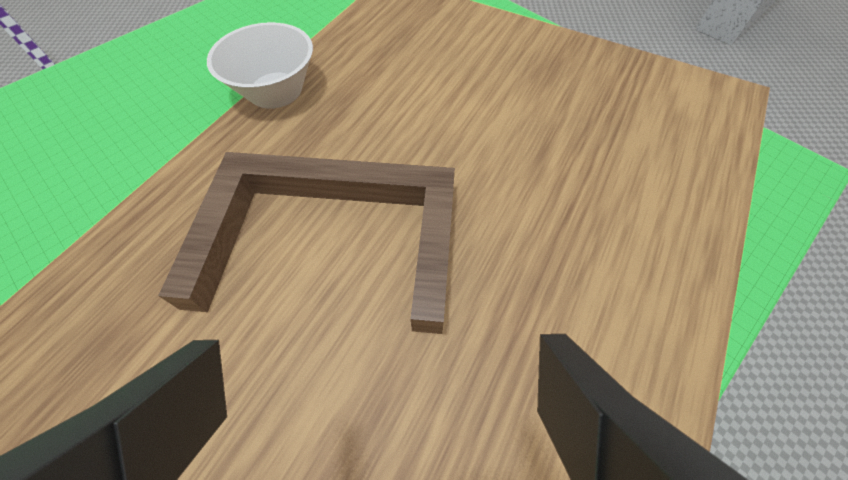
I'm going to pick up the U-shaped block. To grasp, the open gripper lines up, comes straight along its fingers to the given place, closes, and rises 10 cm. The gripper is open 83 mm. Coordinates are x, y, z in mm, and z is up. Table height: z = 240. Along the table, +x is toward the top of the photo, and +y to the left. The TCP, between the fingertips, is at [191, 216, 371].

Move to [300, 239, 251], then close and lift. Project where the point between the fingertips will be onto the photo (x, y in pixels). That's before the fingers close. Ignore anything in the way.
[373, 245]

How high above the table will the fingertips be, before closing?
11 mm

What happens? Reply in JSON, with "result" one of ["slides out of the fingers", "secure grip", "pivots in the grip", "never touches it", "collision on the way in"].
{"result": "collision on the way in"}

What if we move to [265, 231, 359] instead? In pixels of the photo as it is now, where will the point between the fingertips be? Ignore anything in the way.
[355, 184]

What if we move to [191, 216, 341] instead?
[390, 395]
